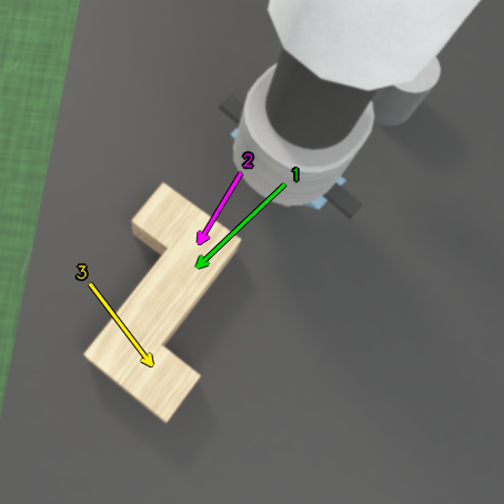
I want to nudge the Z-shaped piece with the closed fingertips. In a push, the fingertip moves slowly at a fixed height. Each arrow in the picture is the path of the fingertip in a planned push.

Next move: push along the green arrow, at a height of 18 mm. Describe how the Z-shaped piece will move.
It slides along with almost no turn.
